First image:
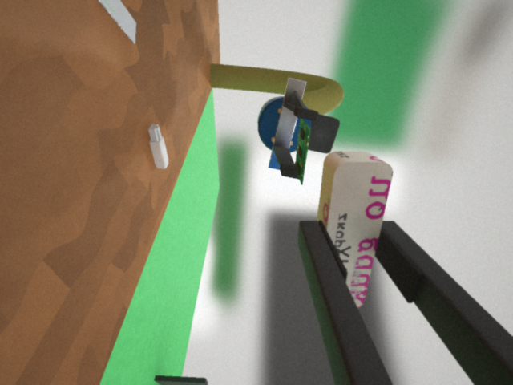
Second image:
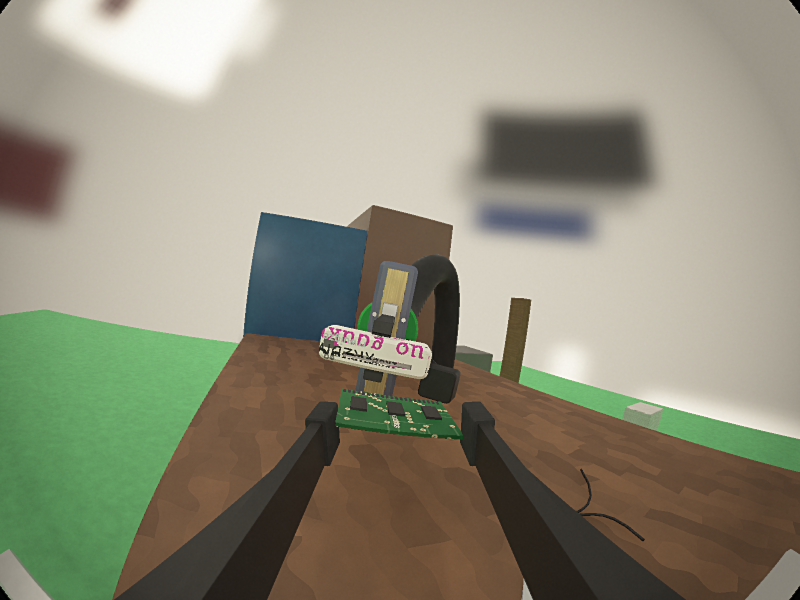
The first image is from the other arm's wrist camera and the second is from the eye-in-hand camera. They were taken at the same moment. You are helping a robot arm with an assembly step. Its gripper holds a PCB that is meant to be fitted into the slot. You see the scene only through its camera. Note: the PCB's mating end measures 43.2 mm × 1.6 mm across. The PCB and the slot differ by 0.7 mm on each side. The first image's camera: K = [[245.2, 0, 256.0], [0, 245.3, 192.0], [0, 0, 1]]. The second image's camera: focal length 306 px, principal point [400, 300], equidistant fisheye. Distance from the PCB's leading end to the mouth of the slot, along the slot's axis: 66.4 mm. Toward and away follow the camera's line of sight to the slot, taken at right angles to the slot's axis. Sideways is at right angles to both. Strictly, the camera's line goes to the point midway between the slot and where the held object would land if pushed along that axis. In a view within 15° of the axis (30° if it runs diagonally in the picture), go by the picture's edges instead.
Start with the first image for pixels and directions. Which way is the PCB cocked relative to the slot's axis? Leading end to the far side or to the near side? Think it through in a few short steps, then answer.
Leading end at [305, 159]
30 mm back along its center line: [298, 145]
If it were straight, that would be at [299, 149]
The difference has a component of 3.8 px to the near side
At about 1.17 px/mm, that's 3.8 / 1.17 = 3.2 mm
Its back end leans asin(3.2 / 30) = 6° that way, so its leading end points to the far side
=> far side
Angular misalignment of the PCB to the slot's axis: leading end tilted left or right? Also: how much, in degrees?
left, 3 degrees
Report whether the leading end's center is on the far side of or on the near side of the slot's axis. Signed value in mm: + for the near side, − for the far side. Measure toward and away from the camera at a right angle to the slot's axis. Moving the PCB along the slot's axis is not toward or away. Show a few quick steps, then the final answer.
The first image: leading end at [305, 159], slot at [329, 219]
The second image: leading end at [391, 397], slot at [376, 360]
Let g be the gap along the axis, d the offset away from the first image's camera, and s the offset to the right in the first image
s ≈ 6.1 mm
In the first image it looks 45.0 mm out along the axis: 0.55 g - 0.83 d + 0.04 s = 45.0
In the second image it looks 11.6 mm across the axis (right is positive): -0.91 d + 0.42 s = 11.6
Solving: g = 66.4 mm, d = -9.9 mm
=> 9.9
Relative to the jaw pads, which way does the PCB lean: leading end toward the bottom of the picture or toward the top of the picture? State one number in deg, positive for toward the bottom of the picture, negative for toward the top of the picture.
7
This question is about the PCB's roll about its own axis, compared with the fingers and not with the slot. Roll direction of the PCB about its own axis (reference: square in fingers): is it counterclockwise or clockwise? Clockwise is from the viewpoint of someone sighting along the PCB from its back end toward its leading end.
clockwise
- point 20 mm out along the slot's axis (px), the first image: [320, 201]
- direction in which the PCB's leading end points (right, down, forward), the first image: [0.01, 0.50, -0.86]
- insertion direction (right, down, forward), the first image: [0.00, 0.39, -0.92]
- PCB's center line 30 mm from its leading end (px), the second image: [400, 427]
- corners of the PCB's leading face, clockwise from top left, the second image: [342, 388], [439, 401], [439, 404], [342, 391]
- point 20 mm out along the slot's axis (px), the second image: [374, 367]
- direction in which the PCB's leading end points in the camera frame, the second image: [-0.12, -0.04, 0.99]
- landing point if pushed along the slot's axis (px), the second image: [394, 365]
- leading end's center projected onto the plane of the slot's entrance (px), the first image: [331, 197]
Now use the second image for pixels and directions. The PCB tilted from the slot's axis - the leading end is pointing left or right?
left
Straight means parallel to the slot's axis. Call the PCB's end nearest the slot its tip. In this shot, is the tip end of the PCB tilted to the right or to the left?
It's tilted to the left.
